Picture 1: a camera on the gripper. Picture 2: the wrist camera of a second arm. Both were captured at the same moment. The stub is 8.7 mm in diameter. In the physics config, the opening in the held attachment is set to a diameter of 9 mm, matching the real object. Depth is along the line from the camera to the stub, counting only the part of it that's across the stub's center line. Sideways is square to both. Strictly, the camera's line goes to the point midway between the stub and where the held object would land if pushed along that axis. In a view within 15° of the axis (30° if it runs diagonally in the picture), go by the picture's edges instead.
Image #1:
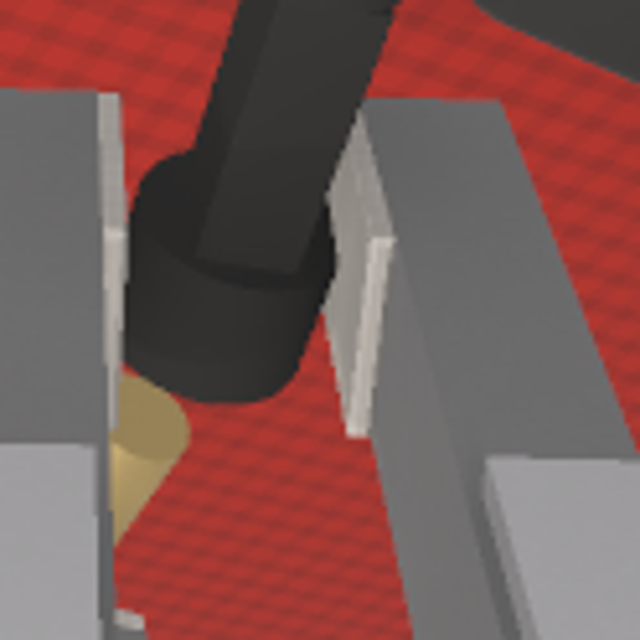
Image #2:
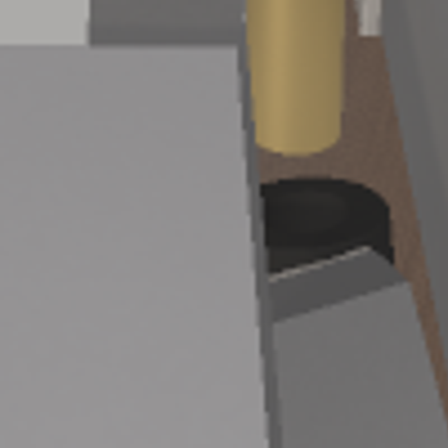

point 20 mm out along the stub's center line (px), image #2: (289, 309)
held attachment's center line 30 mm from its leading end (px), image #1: (306, 28)

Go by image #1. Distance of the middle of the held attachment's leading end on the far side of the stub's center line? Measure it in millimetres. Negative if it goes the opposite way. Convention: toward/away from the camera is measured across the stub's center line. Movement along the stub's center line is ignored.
1.5

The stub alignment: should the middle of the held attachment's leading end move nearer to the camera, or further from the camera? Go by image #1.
nearer
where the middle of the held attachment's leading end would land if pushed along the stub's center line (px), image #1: (149, 407)
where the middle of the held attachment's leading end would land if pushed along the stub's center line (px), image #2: (305, 122)

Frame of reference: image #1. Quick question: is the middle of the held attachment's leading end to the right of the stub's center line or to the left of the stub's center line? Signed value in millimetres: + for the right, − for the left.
0.1
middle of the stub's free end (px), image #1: (141, 417)
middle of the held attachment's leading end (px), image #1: (200, 333)
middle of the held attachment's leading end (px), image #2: (303, 211)
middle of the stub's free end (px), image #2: (293, 128)
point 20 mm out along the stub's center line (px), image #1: (253, 256)

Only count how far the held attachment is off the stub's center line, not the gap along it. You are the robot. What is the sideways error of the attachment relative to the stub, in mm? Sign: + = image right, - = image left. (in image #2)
+1.1 mm

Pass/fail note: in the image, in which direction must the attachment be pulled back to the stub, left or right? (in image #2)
Left
